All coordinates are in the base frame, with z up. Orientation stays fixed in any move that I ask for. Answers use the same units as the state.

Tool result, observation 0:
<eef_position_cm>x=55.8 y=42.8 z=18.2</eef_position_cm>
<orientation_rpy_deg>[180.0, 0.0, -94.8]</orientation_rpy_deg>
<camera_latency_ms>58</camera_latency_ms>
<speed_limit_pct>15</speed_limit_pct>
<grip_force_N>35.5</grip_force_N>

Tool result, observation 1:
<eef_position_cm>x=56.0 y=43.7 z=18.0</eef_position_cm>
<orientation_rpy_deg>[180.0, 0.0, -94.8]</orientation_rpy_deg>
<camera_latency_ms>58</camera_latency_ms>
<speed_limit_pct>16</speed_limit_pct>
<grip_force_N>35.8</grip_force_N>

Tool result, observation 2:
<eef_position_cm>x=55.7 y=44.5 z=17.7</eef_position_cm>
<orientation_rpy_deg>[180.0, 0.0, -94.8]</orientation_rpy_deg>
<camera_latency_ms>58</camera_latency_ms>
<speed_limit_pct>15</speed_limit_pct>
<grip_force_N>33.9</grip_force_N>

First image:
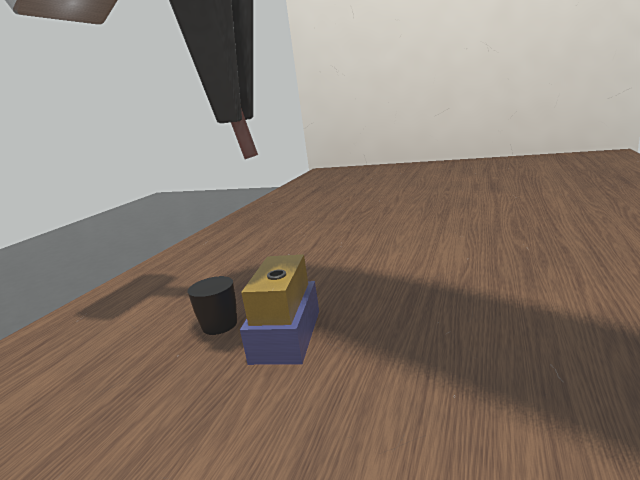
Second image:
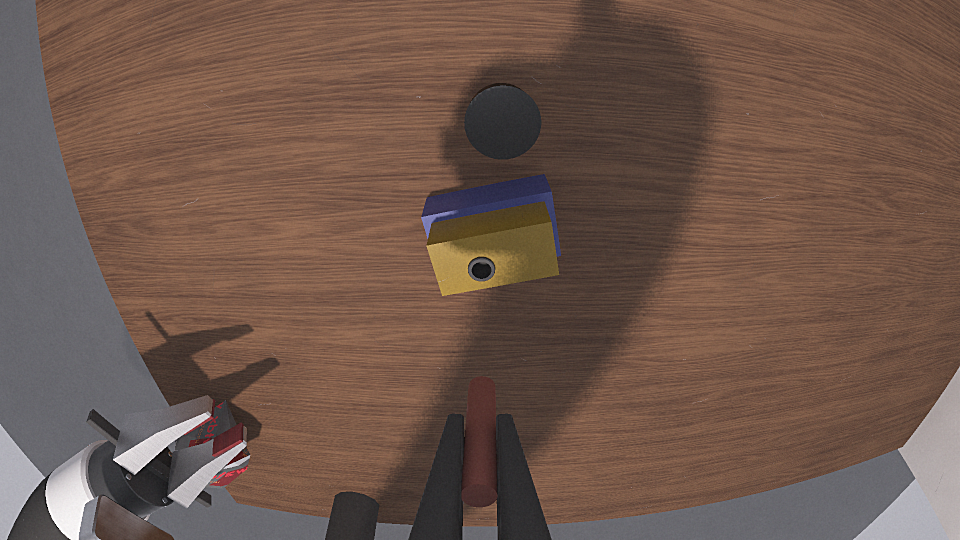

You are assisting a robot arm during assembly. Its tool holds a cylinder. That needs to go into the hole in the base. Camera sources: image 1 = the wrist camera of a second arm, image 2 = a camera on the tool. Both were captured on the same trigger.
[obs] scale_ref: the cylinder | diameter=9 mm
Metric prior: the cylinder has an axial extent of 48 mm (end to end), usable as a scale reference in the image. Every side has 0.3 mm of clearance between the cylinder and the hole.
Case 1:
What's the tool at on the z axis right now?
17.7 cm
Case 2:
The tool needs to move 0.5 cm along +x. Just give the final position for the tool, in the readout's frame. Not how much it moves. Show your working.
Now at x=55.7 y=44.5 z=17.7
Move by x=0.5 y=0.0 z=0.0
x: 55.7 + 0.5 = 56.2
y: 44.5 + 0.0 = 44.5
z: 17.7 + 0.0 = 17.7
So: x=56.2 y=44.5 z=17.7
